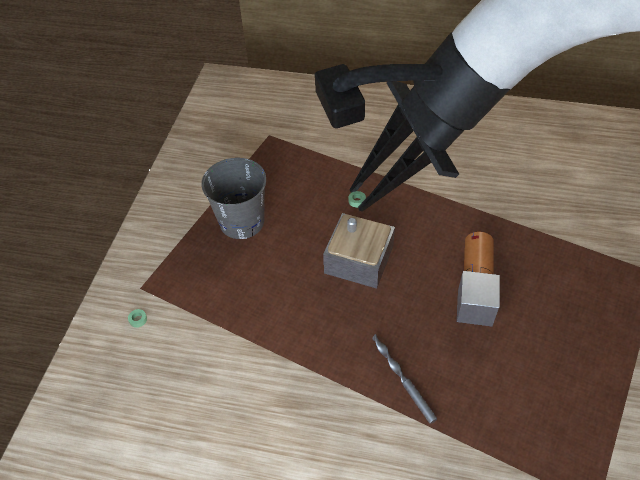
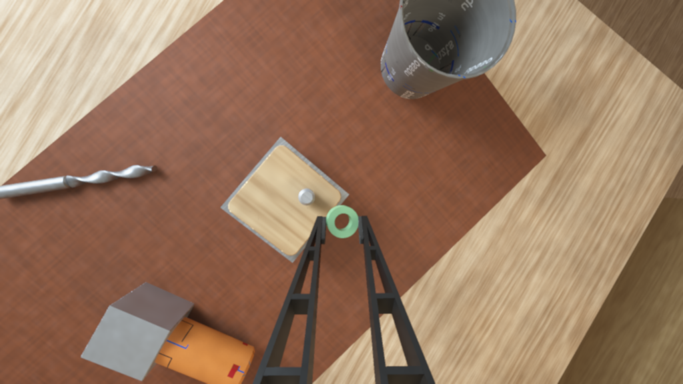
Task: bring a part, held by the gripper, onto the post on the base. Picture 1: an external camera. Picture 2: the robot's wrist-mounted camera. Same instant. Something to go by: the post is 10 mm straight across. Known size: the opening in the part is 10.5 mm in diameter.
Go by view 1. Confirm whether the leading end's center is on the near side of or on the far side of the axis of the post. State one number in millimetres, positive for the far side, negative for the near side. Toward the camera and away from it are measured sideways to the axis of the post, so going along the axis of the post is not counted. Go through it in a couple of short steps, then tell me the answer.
Leading end at (357, 201), post at (352, 220)
Gap along the axis ≈ 3.1 mm
Pushed straight on, it lands at (357, 203)
Its miss has a component of 17.2 px to the far side
Scale that way ≈ 0.71 px/mm
Offset = 17.2 / 0.71 = 24.2 mm
So: 24.2
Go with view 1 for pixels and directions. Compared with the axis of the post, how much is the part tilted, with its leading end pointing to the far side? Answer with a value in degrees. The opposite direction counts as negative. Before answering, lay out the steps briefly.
Leading end at (357, 201)
10 mm back along its center line: (357, 194)
If it were straight, that would be at (357, 195)
The difference has a component of 0.5 px to the far side
At about 0.7 px/mm, that's 0.5 / 0.7 = 0.7 mm
Its tail end leans asin(0.7 / 10) = 4° that way, so its leading end points to the near side
So: -4
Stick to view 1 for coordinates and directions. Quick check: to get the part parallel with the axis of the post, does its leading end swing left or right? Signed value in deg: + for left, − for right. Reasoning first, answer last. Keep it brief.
Leading end at (357, 201)
10 mm back along its center line: (357, 194)
If it were straight, that would be at (357, 195)
The difference has a component of 0.3 px left
At about 0.94 px/mm, that's 0.3 / 0.94 = 0.3 mm
Its tail end leans asin(0.3 / 10) = 2° that way, so its leading end points right
So: 2
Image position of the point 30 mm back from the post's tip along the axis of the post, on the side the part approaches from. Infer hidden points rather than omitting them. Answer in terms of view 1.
(352, 201)
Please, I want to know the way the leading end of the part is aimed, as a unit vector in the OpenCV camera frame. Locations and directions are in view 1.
[0.05, 0.67, 0.74]
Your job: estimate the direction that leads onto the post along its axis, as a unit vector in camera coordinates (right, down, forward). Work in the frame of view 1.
[0.02, 0.62, 0.78]
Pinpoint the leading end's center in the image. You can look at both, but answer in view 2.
(340, 220)
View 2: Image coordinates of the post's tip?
(306, 197)
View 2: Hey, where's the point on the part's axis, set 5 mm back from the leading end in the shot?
(342, 221)
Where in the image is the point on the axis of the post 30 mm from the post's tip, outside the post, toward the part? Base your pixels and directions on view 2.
(306, 202)
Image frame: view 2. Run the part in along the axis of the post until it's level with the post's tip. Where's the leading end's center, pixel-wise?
(340, 219)
